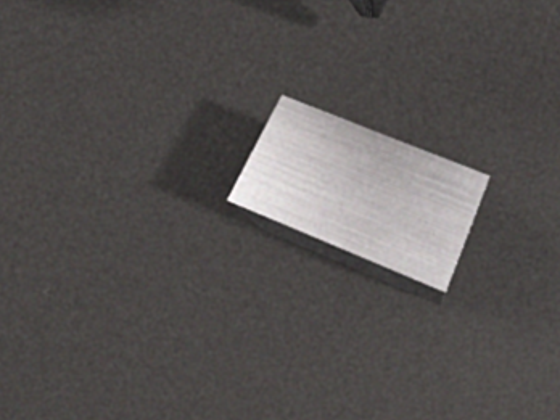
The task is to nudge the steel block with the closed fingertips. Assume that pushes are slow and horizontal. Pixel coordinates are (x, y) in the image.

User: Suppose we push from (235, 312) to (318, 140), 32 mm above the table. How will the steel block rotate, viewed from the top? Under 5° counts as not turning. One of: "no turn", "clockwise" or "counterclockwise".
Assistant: clockwise
